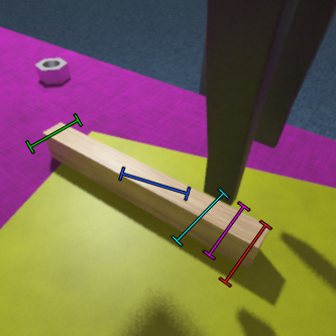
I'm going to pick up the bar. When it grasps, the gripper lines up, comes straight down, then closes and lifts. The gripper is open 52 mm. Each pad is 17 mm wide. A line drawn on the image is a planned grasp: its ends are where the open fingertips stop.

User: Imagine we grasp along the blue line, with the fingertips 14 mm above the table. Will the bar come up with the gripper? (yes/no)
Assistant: no
